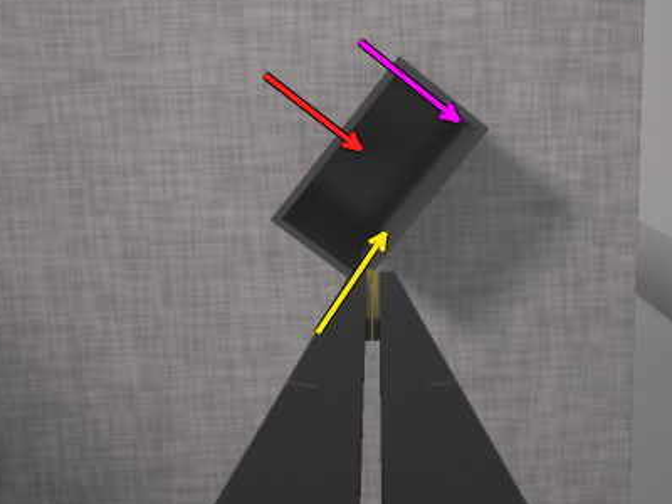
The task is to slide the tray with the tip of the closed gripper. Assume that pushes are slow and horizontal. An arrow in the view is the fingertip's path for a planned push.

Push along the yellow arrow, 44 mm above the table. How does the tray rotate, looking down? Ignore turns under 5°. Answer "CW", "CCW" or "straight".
CCW
